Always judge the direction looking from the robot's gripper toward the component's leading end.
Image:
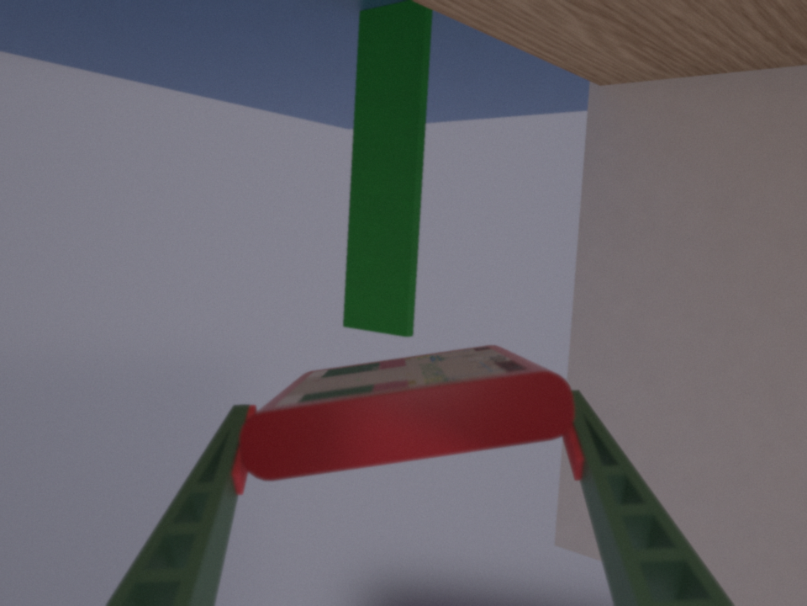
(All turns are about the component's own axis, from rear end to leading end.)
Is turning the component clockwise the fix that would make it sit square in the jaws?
Yes
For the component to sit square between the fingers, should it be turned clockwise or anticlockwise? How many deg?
Clockwise, 6°
